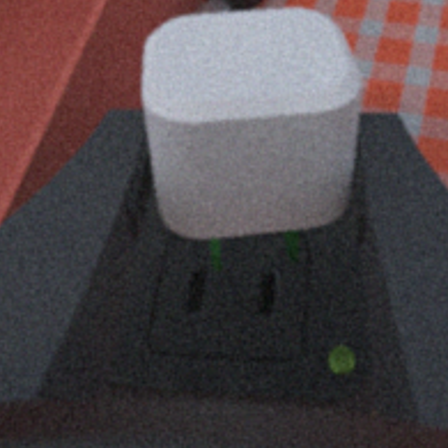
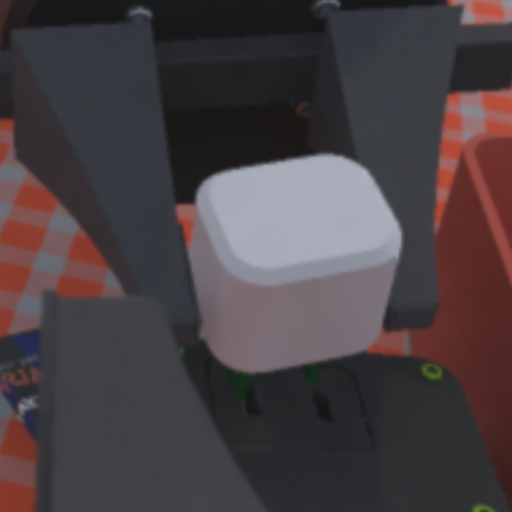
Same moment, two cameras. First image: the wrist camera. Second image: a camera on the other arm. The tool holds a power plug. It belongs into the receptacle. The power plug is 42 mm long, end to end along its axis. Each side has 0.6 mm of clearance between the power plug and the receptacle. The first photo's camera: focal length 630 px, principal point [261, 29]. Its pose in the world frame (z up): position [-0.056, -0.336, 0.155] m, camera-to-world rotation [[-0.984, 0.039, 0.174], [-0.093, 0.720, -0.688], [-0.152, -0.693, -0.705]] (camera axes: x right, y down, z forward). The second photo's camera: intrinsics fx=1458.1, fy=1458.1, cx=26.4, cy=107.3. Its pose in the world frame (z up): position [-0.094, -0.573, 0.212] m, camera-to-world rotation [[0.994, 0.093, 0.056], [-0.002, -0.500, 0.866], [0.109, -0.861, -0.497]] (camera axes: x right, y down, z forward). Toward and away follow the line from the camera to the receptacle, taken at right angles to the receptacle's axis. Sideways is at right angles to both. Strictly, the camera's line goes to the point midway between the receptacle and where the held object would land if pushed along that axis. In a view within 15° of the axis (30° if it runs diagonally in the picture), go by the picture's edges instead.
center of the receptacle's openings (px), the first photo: [230, 291]
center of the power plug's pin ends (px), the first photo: [253, 252]
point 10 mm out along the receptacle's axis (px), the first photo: [219, 267]
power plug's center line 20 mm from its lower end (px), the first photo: [251, 167]
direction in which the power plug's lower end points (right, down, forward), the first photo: [0.01, 0.84, 0.54]
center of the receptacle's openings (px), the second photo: [287, 401]
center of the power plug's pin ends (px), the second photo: [270, 376]
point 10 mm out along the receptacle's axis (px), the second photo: [298, 357]
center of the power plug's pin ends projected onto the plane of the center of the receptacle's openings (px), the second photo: [261, 413]
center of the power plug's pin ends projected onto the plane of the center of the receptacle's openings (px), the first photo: [260, 272]

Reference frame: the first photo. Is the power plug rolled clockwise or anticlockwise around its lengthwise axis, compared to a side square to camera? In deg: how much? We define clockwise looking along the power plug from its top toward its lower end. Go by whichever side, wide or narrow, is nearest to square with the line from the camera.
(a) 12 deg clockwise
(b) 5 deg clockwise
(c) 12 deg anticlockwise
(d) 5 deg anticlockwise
d

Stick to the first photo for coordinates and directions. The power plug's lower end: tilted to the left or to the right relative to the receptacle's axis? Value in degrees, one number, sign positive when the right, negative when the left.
-12

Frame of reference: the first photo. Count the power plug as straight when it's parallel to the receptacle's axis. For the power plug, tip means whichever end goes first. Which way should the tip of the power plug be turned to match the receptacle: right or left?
Right

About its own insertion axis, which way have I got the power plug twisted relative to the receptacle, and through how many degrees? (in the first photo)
Counterclockwise, through 13 degrees.

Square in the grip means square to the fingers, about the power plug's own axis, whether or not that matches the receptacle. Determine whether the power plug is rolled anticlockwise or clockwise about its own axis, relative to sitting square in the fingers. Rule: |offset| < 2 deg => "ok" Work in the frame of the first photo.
anticlockwise

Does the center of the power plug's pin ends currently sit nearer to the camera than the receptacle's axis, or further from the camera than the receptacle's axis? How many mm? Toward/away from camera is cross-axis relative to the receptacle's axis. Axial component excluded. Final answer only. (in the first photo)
0.7 mm further

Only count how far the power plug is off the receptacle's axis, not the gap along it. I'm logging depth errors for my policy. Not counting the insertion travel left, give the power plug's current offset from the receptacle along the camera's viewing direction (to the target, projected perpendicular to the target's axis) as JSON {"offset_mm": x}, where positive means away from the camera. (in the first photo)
{"offset_mm": 0.7}

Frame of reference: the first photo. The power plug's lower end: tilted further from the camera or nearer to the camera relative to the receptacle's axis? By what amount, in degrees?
9 deg nearer

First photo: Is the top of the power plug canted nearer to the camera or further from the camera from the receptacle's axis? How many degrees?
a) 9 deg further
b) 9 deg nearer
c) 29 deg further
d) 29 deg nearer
a

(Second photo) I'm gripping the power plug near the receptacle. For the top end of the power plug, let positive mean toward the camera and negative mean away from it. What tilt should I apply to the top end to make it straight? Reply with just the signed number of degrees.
-15

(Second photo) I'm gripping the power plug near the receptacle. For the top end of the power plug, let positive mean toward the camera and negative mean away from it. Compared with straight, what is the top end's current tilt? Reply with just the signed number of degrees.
15
